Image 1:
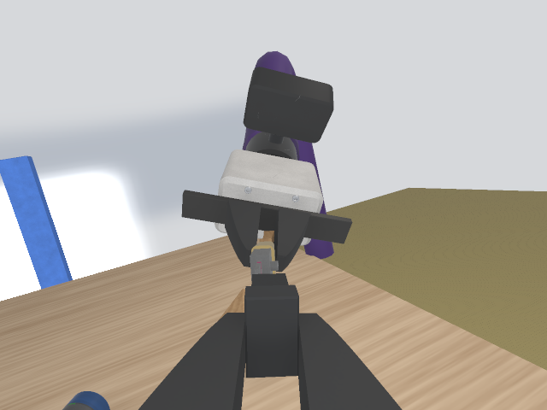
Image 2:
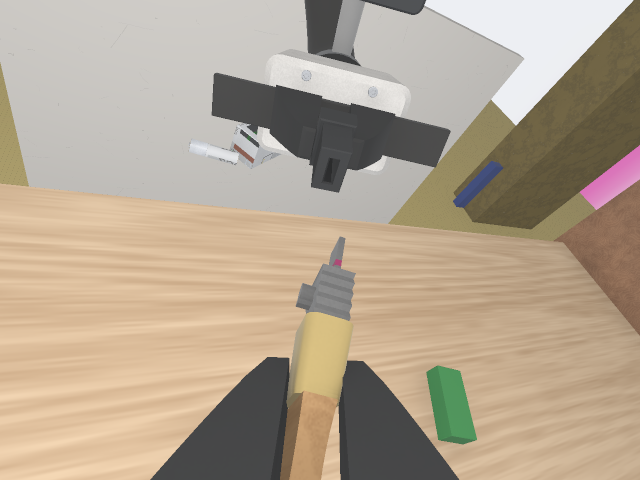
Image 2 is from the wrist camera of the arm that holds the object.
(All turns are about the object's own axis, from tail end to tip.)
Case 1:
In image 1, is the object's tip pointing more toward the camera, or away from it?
toward

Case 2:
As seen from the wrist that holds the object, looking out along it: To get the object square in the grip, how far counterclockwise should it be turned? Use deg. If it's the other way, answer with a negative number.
14

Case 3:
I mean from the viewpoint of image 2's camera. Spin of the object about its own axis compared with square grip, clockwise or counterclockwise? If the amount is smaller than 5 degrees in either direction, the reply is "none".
clockwise
